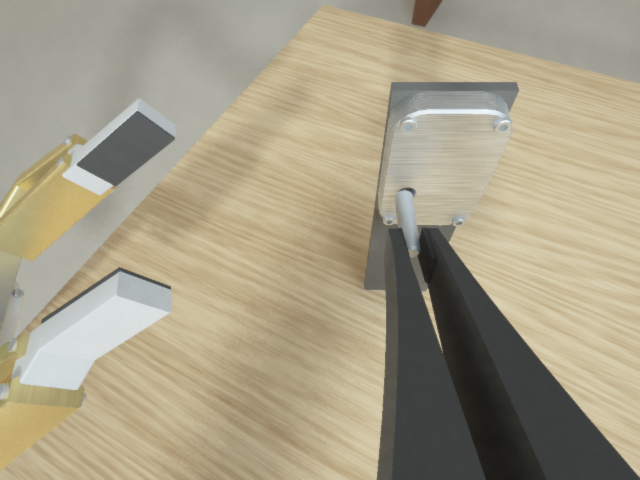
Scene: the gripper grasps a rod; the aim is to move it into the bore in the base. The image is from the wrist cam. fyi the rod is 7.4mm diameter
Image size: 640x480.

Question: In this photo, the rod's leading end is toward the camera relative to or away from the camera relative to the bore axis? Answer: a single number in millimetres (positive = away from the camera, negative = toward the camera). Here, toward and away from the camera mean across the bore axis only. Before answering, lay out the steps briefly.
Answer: Leading end at x=403, y=195, bore at x=406, y=193
Gap along the axis ≈ 4.3 mm
Pushed straight in, it lands at x=402, y=187
Its miss has a component of 7.1 px toward the camera
Scale that way ≈ 1.45 px/mm
Offset = 7.1 / 1.45 = 4.9 mm
So: -4.9
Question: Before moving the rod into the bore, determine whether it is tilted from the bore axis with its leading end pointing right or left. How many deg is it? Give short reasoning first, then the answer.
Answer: Leading end at x=403, y=195
20 mm back along its center line: x=408, y=233
If it were straight, that would be at x=406, y=235
The difference has a component of 2.3 px right
At about 2.62 px/mm, that's 2.3 / 2.62 = 0.9 mm
Its rear end leans asin(0.9 / 20) = 3° that way, so its leading end points left
So: 3° left
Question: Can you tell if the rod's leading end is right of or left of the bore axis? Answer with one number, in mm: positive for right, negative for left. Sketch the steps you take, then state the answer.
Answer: Leading end at x=403, y=195, bore at x=406, y=193
Gap along the axis ≈ 4.3 mm
Pushed straight in, it lands at x=402, y=187
Its miss has a component of 3.5 px left
Scale that way ≈ 2.39 px/mm
Offset = 3.5 / 2.39 = 1.5 mm
So: -1.5
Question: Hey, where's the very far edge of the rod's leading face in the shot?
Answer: x=403, y=199
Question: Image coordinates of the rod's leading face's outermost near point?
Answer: x=402, y=190
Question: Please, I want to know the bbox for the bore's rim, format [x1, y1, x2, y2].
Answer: [397, 188, 415, 199]
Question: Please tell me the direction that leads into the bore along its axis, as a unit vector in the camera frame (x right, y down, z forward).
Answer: [0.05, -0.85, 0.52]
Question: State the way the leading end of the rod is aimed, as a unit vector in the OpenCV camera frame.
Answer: [0.02, -0.81, 0.59]
